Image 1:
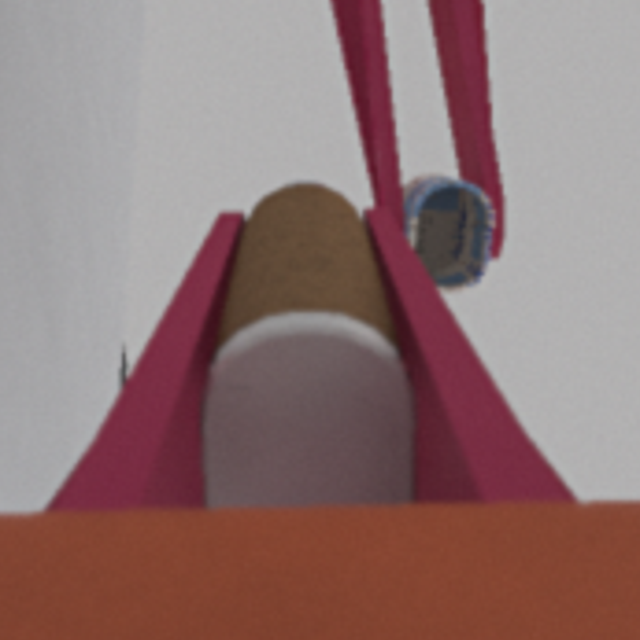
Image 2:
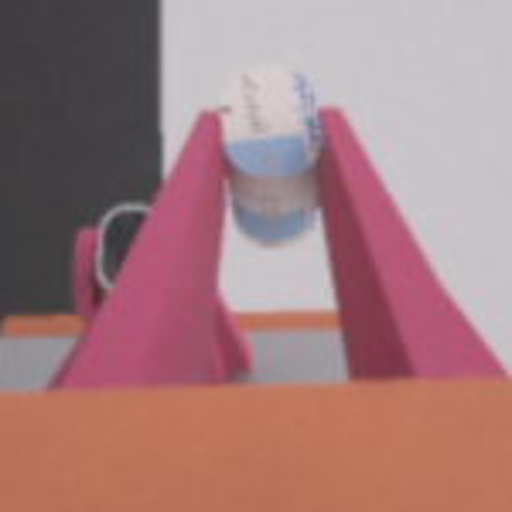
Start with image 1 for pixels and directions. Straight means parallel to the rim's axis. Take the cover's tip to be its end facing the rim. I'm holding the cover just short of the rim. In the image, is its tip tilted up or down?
Up
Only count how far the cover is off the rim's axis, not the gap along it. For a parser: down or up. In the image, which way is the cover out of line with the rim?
down
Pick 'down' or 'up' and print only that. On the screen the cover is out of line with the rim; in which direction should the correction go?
up
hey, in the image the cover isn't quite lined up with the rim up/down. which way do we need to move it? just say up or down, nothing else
up
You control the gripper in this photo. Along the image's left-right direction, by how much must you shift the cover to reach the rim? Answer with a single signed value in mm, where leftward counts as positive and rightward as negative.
+31.0 mm
